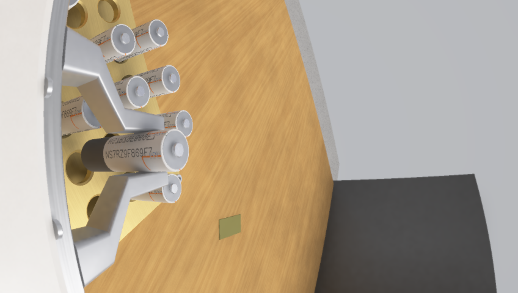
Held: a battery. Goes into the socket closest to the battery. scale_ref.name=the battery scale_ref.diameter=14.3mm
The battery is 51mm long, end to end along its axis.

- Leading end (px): [93, 155]
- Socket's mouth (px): [80, 167]
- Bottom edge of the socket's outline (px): [81, 183]
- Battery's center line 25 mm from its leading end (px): [128, 153]
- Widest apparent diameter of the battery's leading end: 32 px
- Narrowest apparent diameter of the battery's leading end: 26 px
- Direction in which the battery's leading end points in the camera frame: [-0.91, 0.06, 0.42]
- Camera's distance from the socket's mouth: 14.7 cm
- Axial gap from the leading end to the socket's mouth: 13 mm
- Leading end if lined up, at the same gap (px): [94, 167]
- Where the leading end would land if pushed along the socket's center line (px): [79, 156]
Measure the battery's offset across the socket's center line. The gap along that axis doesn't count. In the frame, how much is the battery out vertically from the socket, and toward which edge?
5 mm, toward the top edge
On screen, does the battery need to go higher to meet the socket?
No
